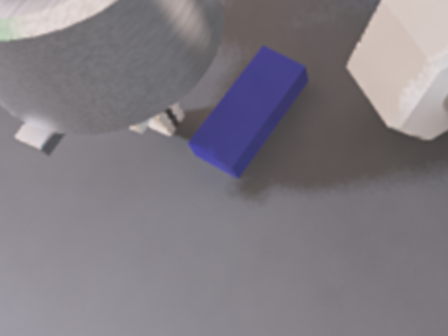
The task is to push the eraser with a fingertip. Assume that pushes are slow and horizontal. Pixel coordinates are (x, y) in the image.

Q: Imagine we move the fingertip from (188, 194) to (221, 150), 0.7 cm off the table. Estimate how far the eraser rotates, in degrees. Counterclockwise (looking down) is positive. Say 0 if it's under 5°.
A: 0
